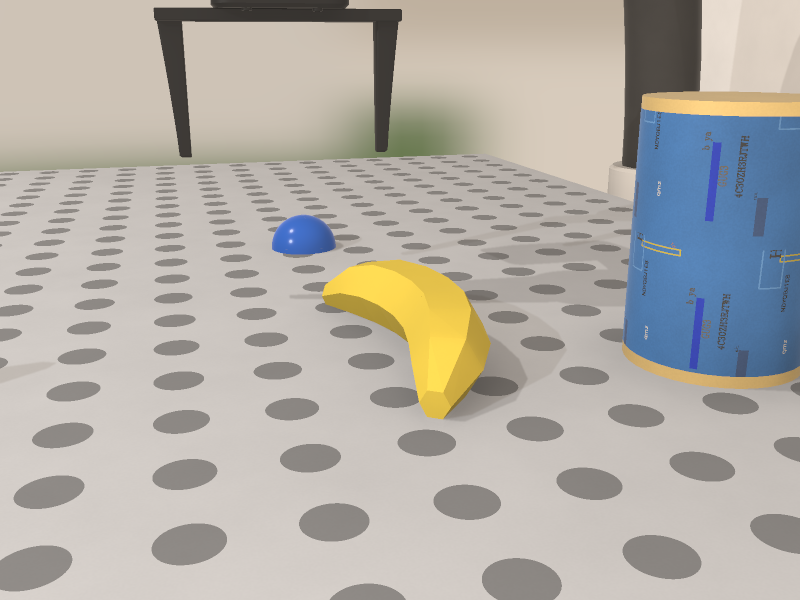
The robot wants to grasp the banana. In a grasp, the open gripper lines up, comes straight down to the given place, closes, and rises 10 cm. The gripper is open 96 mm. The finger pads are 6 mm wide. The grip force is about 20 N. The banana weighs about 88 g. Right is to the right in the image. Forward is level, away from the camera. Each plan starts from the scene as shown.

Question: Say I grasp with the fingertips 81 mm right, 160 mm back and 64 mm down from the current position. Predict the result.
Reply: It slips out of the fingers as they lift.

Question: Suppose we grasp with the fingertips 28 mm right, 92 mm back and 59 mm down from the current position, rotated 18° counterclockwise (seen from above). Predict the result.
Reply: A finger hits the banana on the way in.

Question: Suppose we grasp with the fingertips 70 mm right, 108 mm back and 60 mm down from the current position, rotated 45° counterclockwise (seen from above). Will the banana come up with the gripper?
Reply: No.

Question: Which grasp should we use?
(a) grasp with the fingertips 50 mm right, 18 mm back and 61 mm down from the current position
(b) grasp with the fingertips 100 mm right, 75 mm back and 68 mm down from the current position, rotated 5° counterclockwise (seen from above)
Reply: (b)

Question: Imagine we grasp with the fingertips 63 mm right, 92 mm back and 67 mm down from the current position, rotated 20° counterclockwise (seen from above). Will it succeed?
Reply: Yes.

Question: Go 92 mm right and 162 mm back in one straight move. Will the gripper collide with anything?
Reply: No
